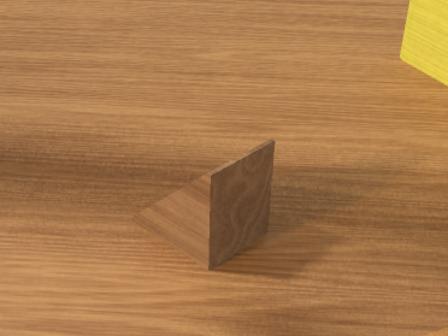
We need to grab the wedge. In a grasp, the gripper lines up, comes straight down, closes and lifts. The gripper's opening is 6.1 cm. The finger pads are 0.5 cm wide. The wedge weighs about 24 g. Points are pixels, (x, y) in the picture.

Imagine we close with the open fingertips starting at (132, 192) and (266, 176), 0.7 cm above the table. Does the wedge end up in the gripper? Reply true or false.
false
